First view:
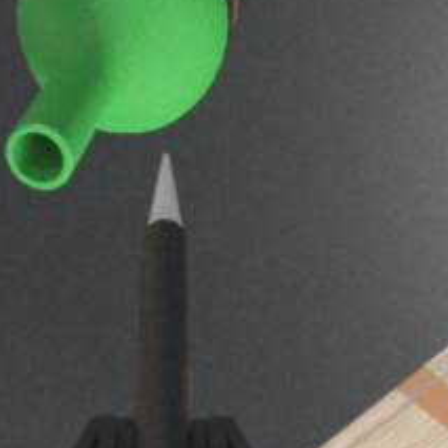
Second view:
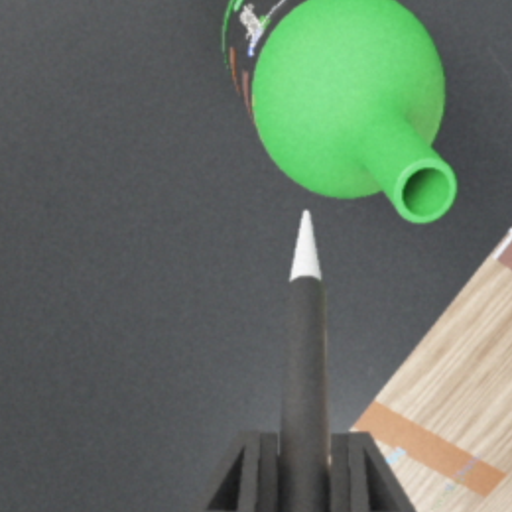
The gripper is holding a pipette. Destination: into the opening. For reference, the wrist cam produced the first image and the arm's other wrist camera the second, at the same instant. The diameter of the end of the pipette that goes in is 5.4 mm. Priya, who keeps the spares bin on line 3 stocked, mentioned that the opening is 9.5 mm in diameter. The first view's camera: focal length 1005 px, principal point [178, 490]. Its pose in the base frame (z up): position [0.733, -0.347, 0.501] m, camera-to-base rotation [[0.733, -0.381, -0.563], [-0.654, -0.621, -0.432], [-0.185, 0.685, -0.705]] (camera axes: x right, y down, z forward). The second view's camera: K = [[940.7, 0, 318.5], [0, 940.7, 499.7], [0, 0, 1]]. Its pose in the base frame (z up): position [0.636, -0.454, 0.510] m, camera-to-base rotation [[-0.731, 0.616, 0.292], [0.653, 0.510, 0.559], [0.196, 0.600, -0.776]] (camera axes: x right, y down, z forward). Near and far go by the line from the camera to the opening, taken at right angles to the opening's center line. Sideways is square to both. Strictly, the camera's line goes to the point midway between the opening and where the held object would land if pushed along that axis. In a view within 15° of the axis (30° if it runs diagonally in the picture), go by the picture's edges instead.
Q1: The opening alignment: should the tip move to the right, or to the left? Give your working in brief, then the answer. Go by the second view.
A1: Tip at [306, 213], opening at [425, 192]
Gap along the axis ≈ 0.3 mm
Pushed straight in, it lands at [306, 213]
Its miss has a component of 119.3 px to the left
Scale that way ≈ 5.18 px/mm
Offset = 119.3 / 5.18 = 23.0 mm
Final answer: Right

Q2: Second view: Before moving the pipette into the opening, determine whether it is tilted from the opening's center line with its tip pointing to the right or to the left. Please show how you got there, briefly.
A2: Tip at [306, 213]
50 mm back along its center line: [305, 358]
If it were straight, that would be at [370, 338]
The difference has a component of 63.9 px to the left
At about 6.72 px/mm, that's 63.9 / 6.72 = 9.5 mm
Its back end leans asin(9.5 / 50) = 11° that way, so its tip points to the right
Final answer: Right

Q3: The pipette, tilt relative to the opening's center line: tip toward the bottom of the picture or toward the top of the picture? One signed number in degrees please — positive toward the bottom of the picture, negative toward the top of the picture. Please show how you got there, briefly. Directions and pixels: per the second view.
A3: Tip at [306, 213]
50 mm back along its center line: [305, 358]
If it were straight, that would be at [370, 338]
The difference has a component of 17.2 px toward the bottom of the picture
At about 6.09 px/mm, that's 17.2 / 6.09 = 2.8 mm
Its back end leans asin(2.8 / 50) = 3° that way, so its tip points toward the top of the picture
Final answer: -3

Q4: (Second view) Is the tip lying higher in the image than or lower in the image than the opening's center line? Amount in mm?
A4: 2.4 mm lower
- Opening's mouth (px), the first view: [38, 158]
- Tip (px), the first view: [165, 157]
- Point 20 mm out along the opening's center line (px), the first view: [3, 213]
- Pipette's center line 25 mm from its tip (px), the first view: [165, 223]
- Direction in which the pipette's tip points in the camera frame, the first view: [-0.01, -0.66, 0.76]
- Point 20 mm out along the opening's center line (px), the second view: [458, 232]
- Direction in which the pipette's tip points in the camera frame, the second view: [-0.01, -0.66, 0.76]
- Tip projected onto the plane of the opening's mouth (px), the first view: [166, 156]

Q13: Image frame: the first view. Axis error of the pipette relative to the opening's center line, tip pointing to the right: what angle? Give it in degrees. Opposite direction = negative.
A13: -8

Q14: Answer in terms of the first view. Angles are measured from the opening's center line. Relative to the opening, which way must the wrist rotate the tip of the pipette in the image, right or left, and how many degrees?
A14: Right, 8 degrees

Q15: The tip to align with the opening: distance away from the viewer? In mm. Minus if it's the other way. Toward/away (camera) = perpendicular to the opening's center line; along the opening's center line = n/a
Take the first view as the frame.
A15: 13.1

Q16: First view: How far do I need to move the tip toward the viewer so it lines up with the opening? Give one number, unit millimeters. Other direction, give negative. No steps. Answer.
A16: -13.1
